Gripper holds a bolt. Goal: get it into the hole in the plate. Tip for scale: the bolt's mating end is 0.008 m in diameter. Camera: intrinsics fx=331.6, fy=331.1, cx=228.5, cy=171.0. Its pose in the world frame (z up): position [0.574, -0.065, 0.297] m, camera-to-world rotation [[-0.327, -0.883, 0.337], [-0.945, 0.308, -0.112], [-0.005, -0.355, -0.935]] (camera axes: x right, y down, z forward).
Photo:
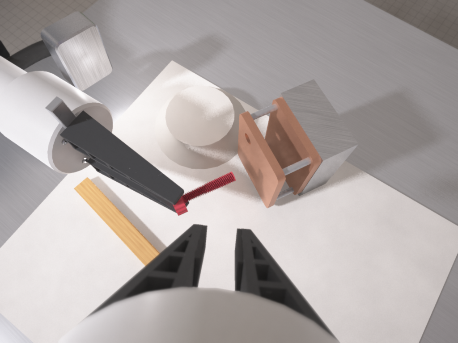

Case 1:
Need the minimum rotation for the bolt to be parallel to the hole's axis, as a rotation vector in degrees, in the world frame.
[0, 0, 0]

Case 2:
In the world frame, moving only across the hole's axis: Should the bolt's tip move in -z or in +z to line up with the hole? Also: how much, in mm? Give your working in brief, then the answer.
Move down in the image ≈ -21.1 mm, along [-0.93, -0.11, -0.35]
Move away from the camera ≈ 9.1 mm, along [0.35, 0.04, -0.94]
z: -21.1 × -0.35 + 9.1 × -0.94 = -1.2 mm
Answer: 1.2 mm -z

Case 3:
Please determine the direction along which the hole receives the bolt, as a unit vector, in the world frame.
[0.11, -0.99, 0.00]

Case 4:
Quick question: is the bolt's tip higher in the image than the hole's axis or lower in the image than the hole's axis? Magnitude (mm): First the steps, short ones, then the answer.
Leading end at [233, 176], hole at [247, 138]
Gap along the axis ≈ 23.4 mm
Pushed straight in, it lands at [261, 163]
Its miss has a component of 28.0 px down in the image
Scale that way ≈ 1.32 px/mm
Offset = 28.0 / 1.32 = 21.2 mm
Answer: 21.2 mm lower

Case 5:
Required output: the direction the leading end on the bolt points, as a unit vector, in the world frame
[0.11, -0.99, 0.00]

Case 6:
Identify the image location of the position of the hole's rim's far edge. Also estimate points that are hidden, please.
[246, 139]

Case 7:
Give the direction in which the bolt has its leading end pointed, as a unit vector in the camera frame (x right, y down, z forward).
[0.90, -0.41, 0.15]

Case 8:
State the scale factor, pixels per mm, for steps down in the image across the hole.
1.3
